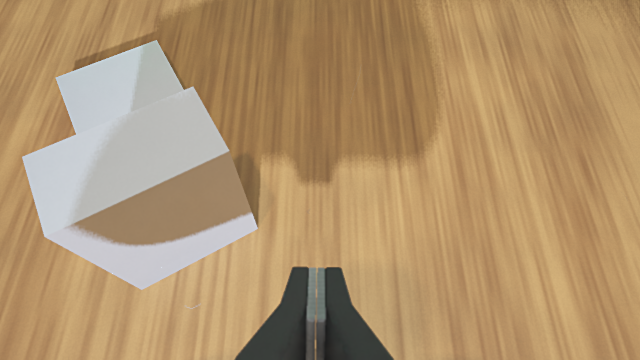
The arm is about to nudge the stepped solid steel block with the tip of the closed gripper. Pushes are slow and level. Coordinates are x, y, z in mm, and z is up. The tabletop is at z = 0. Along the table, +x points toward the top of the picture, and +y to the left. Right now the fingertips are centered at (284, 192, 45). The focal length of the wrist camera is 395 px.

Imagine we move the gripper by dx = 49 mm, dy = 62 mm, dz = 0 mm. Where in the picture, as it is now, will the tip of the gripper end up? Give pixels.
(144, 158)

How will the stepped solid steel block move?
It slides along with almost no turn.
